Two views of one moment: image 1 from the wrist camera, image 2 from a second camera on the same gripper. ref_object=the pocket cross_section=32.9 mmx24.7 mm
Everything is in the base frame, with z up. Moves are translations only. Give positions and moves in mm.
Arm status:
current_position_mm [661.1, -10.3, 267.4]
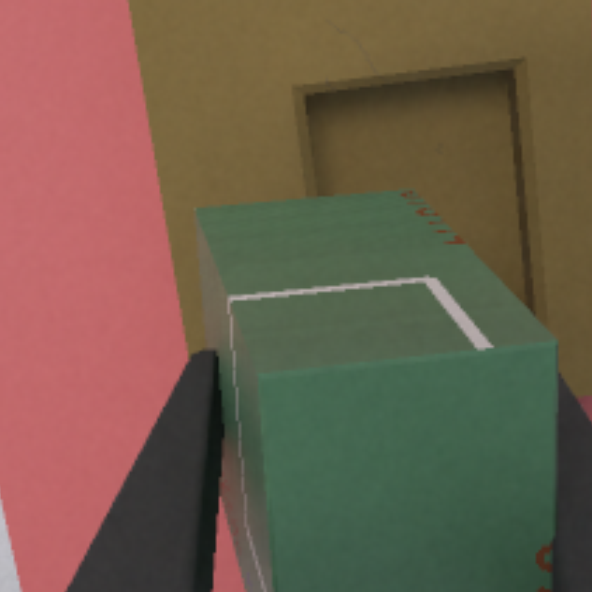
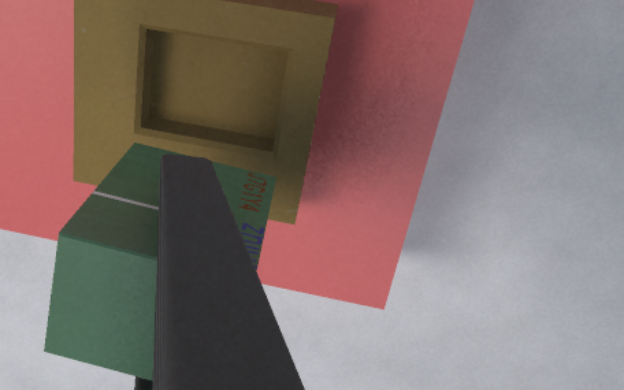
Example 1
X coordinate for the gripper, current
661.1
